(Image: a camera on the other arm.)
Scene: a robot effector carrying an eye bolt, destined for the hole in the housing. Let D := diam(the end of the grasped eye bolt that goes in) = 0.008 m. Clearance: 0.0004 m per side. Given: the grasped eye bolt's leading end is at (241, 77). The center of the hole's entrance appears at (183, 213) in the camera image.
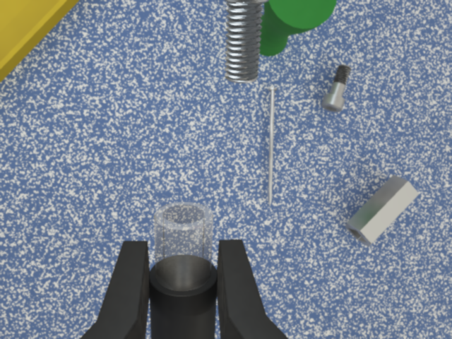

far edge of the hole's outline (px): (185, 204)
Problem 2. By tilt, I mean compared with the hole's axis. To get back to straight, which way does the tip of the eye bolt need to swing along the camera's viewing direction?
Toward the camera
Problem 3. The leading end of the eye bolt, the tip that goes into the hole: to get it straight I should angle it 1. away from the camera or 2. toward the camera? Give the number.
2
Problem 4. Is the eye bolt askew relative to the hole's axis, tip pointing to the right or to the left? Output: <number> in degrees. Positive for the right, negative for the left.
1
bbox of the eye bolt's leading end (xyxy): [224, 72, 257, 83]
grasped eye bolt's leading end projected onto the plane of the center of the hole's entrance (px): (235, 182)
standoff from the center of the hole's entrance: 27 mm
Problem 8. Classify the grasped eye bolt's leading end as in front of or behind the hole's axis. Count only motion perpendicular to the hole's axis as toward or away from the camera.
behind
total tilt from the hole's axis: 13°
